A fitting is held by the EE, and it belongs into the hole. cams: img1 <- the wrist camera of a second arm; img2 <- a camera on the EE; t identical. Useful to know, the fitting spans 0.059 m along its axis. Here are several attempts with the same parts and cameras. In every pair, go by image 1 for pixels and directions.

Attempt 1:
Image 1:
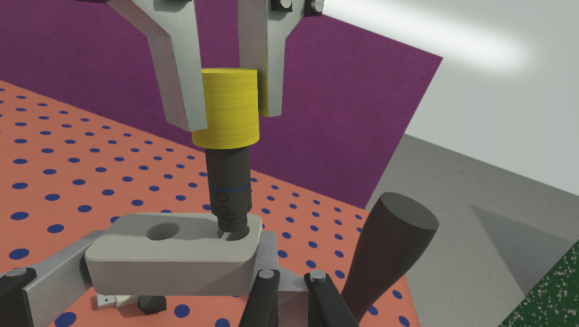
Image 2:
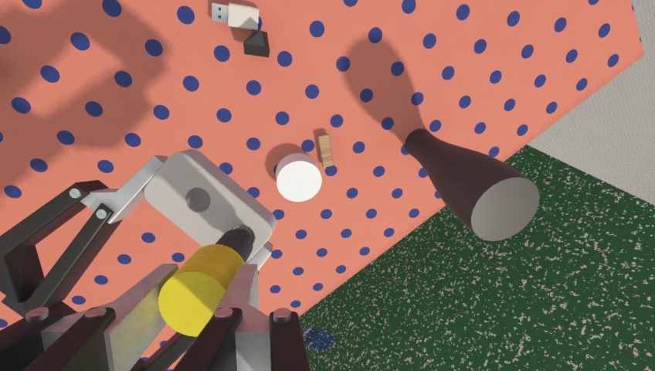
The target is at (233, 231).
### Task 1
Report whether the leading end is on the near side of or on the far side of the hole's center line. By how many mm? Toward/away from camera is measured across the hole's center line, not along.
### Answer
0.0 mm
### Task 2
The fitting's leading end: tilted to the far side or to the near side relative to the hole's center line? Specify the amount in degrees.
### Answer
0°
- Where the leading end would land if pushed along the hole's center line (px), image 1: (233, 231)

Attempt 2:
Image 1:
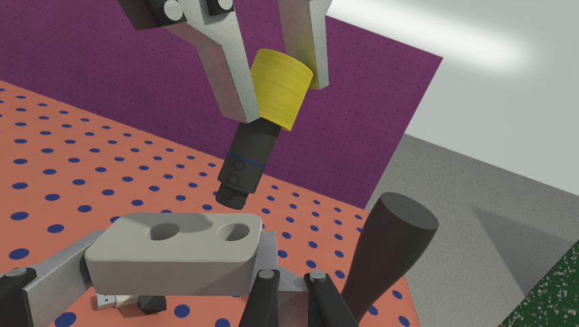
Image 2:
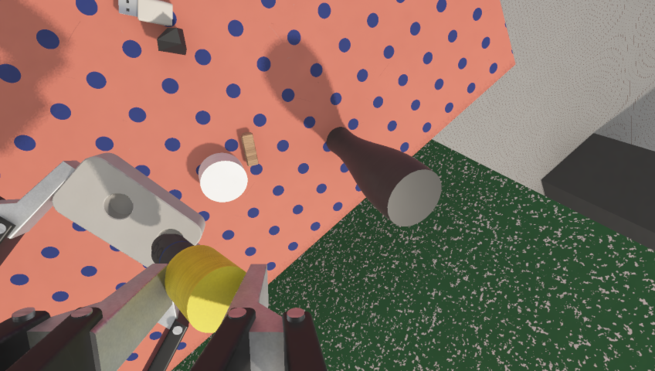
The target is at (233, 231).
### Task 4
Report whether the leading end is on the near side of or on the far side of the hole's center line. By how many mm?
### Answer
Far side, 2.0 mm
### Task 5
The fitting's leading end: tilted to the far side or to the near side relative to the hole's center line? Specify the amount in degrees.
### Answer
Near side, 14°
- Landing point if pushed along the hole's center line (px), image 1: (230, 228)

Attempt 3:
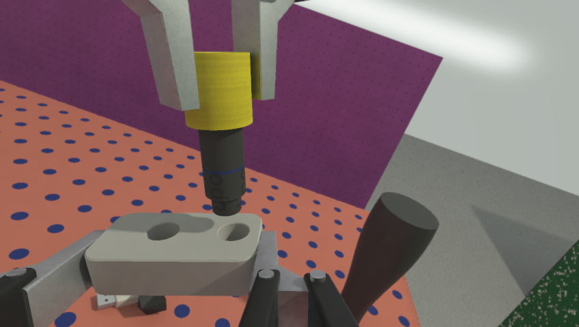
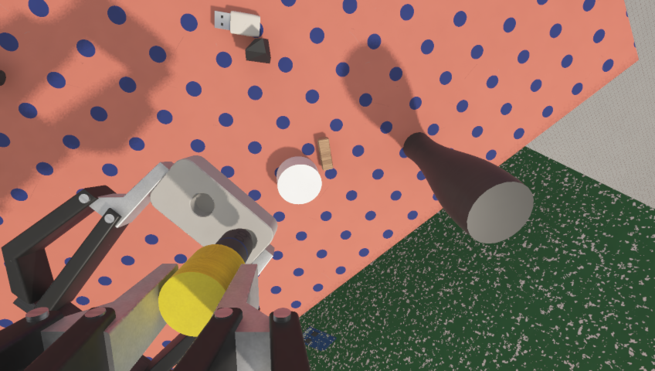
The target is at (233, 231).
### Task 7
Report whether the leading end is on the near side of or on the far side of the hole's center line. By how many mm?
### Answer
Far side, 3.5 mm
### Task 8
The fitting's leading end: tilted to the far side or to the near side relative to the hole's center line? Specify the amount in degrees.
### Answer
0°
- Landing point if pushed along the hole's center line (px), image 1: (228, 226)

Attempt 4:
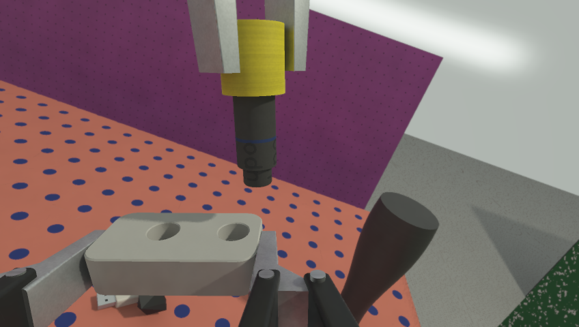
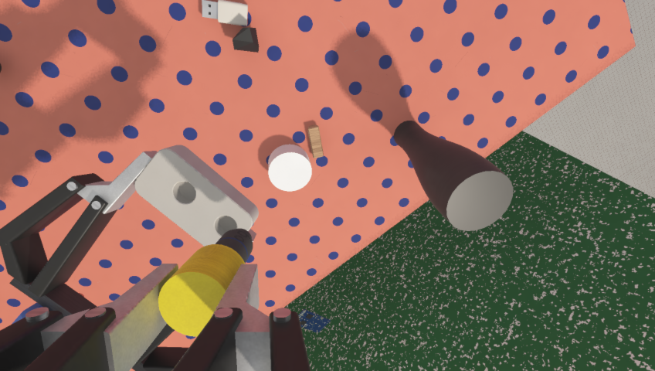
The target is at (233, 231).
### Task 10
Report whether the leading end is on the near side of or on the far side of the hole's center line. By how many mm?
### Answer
Far side, 7.4 mm
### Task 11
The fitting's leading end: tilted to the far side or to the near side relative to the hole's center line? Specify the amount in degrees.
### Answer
Near side, 3°
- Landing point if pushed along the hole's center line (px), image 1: (259, 219)

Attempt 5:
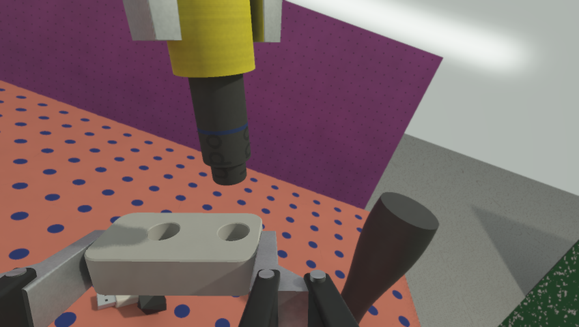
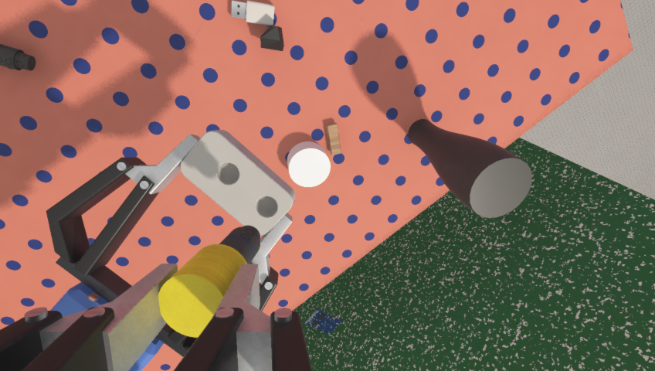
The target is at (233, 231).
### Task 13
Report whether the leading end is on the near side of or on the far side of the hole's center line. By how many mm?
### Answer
Near side, 8.4 mm
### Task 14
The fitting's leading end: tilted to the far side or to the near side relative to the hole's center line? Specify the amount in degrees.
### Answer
Far side, 5°
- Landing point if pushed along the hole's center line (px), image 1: (234, 243)

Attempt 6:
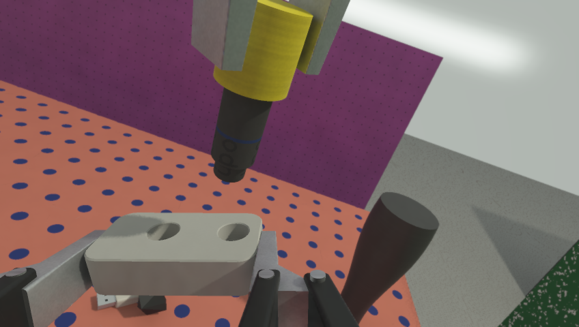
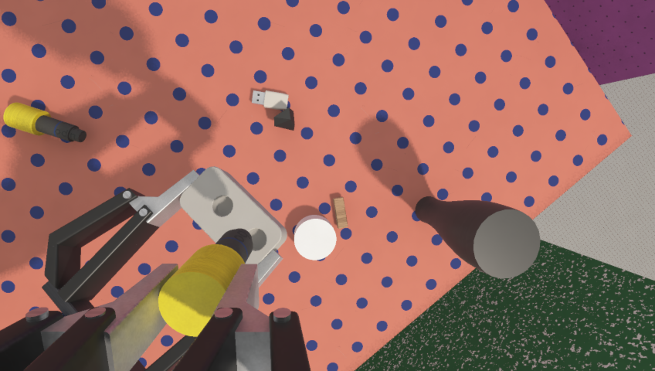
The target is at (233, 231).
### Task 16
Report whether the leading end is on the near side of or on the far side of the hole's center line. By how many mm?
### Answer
Far side, 0.2 mm
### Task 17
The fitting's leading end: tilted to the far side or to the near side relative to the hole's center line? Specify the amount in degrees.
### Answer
Far side, 16°
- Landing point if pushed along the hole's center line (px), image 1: (233, 230)
